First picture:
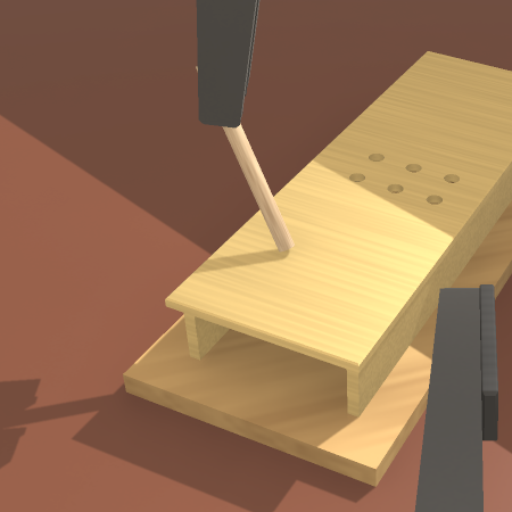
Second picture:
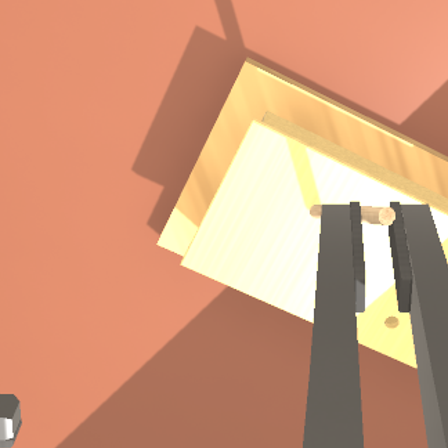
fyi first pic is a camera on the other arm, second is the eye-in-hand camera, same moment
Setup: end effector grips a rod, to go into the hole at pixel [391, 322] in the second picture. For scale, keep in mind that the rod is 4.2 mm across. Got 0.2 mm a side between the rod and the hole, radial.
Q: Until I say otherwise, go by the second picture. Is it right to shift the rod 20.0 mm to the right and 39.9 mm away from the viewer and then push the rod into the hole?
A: Not yet. Tilt the rod's tail end 21 degrees to the left and 22 degrees away from the viewer, pivoting on its tip. Then make that move, and guide it straight in.
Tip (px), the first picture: (286, 248)
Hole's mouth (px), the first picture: (434, 199)
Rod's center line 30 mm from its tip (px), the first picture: (237, 137)
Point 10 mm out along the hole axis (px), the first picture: (435, 168)
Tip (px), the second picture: (316, 211)
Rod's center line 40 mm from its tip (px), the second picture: (371, 215)
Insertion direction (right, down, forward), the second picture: [0.00, -0.36, 0.93]
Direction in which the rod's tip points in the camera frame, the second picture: [-0.34, 0.04, 0.94]
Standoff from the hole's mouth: 1.2 mm
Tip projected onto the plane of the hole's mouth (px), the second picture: (316, 209)
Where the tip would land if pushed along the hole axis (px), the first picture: (287, 251)
